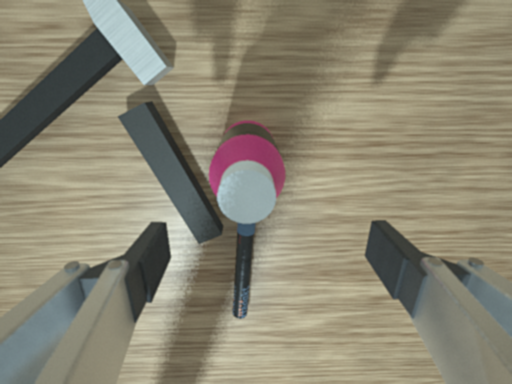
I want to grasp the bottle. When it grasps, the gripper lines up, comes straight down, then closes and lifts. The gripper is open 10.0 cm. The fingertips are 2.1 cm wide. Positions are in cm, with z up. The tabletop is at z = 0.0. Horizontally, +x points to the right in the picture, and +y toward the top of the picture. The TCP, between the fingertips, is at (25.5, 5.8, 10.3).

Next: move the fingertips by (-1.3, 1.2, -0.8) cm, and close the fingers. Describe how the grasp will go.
It's held firmly, and lifts cleanly.
